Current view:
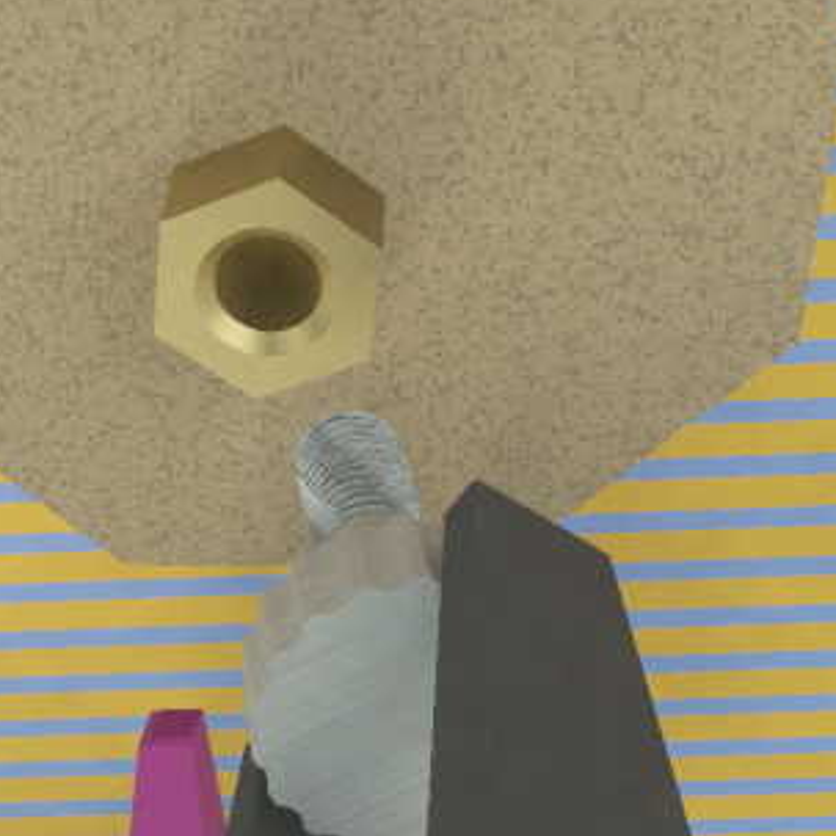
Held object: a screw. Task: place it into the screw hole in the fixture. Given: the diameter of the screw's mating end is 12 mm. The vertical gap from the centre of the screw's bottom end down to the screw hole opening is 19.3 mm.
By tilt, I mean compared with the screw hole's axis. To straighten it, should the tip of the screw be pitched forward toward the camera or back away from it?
The tip should be pitched forward toward the camera.
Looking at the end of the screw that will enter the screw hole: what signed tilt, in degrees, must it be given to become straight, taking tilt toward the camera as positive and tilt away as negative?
9°
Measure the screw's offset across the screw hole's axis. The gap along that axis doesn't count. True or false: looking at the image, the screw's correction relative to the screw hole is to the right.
False
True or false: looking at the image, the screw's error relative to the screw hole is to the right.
True
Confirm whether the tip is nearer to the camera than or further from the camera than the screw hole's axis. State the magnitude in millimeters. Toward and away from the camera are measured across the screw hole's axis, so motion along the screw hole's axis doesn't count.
further, 7.9 mm
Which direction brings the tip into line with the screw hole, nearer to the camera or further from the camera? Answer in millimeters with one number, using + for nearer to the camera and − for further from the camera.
7.9
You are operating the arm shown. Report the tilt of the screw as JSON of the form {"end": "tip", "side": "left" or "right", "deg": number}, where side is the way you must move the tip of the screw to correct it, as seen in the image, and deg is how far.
{"end": "tip", "side": "right", "deg": 8}
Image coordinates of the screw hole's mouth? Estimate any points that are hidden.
x=266, y=293
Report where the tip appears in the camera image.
x=347, y=456
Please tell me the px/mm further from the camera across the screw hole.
7.7
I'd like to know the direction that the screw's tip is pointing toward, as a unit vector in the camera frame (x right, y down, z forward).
[-0.15, -0.53, 0.83]
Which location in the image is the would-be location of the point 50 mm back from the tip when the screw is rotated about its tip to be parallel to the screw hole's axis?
x=330, y=781
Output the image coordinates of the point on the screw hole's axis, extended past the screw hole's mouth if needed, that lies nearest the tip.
x=255, y=385
